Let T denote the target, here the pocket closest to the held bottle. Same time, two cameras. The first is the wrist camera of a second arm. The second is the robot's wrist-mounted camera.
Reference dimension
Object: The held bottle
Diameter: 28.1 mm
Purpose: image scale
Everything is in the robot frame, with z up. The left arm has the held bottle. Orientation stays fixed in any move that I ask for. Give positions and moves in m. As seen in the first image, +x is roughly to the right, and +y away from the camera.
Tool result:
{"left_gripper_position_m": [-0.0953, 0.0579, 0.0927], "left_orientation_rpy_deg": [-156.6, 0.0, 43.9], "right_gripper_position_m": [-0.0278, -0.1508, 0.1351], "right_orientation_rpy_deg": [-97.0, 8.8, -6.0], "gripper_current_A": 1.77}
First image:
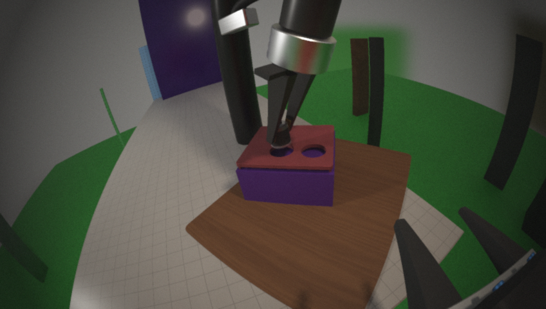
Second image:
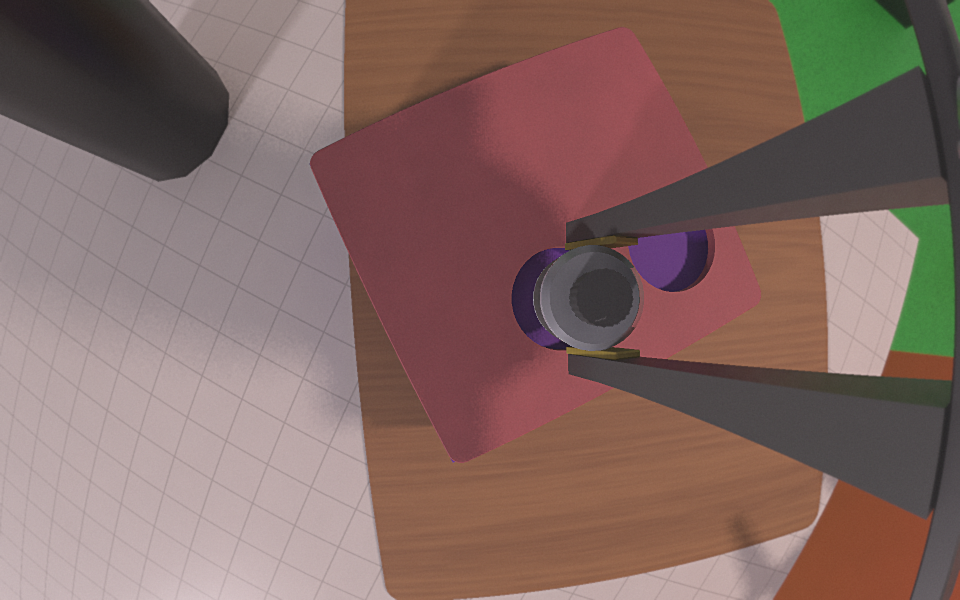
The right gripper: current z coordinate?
0.1351 m
